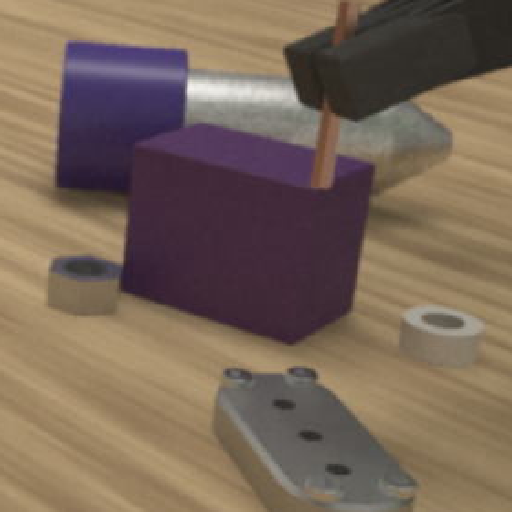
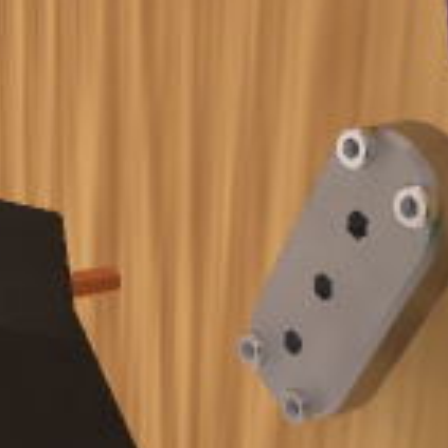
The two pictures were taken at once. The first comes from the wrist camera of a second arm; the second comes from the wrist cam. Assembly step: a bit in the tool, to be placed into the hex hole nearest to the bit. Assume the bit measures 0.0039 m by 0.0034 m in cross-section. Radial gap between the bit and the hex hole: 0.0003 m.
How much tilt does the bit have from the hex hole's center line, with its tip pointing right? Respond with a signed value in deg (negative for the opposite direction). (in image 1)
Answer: -1

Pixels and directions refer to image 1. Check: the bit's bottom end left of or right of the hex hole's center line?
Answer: Right

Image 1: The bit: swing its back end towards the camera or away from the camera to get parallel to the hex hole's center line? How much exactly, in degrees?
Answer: Towards, 9 deg

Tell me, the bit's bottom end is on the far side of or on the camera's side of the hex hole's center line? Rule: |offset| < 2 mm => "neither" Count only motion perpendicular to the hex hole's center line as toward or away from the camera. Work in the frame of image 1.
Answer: neither

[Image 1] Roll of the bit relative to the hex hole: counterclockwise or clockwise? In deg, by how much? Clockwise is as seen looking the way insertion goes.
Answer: Can't tell exactly from this view: probably between 10 deg clockwise and 27 deg counterclockwise. A closer look or another angle would help.

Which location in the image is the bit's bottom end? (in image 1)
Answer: [320, 187]

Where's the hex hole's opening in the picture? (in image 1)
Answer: [284, 404]

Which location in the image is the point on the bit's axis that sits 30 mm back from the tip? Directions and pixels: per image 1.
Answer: [348, 13]

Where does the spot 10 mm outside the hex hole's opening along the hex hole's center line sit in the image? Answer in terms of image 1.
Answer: [291, 355]

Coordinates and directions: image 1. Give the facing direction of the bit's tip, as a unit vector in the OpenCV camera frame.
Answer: [-0.11, 0.96, 0.26]

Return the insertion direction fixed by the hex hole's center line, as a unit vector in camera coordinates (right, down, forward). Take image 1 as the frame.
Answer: [-0.06, 0.91, 0.40]

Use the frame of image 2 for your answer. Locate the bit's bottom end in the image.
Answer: [113, 279]

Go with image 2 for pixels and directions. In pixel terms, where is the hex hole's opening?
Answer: [357, 225]

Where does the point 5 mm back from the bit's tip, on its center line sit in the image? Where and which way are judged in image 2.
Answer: [83, 284]

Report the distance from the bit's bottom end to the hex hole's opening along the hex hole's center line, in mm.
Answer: 42 mm

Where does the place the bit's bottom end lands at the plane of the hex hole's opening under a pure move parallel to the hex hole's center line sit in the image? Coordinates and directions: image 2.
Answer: [358, 229]

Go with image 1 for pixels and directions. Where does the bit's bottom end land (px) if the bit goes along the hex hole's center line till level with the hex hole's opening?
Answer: [287, 405]
